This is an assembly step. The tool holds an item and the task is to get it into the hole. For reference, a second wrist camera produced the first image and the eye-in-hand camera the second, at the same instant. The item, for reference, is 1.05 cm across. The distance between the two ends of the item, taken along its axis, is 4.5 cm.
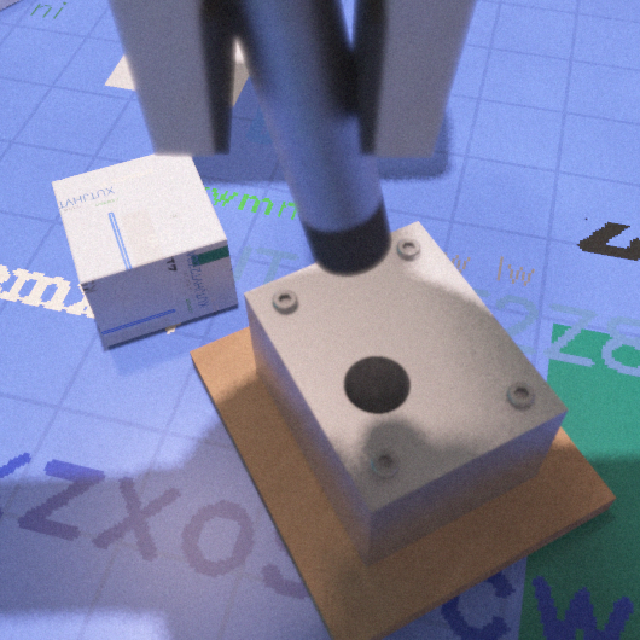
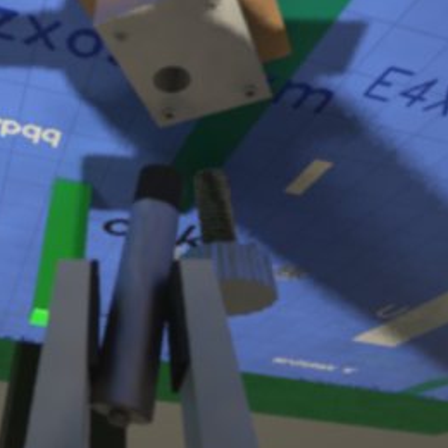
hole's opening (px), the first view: (377, 384)
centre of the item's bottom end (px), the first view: (351, 245)
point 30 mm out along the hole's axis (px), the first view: (385, 268)
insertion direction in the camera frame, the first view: [0.00, 0.58, 0.81]
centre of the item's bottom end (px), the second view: (161, 176)
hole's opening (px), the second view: (171, 80)
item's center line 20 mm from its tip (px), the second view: (146, 262)
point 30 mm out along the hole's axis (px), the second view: (179, 168)
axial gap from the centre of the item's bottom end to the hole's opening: 33.4 mm
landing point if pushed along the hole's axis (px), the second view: (157, 76)
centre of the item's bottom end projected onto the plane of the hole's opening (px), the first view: (349, 378)

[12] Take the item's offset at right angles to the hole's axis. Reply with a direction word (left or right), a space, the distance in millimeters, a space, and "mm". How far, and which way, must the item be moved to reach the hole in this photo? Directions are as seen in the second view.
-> right 4.3 mm

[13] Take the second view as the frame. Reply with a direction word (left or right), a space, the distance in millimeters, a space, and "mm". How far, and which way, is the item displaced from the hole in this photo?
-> left 4.3 mm

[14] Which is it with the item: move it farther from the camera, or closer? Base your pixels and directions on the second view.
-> Move it farther from the camera, 1.8 mm.

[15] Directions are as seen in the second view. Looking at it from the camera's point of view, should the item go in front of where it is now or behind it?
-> behind

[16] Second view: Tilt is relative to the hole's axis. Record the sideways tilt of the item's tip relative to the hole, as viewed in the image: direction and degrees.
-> Right, 10.8°

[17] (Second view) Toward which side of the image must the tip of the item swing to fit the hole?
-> Left

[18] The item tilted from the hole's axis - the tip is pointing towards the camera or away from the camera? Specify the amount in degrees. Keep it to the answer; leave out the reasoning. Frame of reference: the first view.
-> 1.3 degrees away
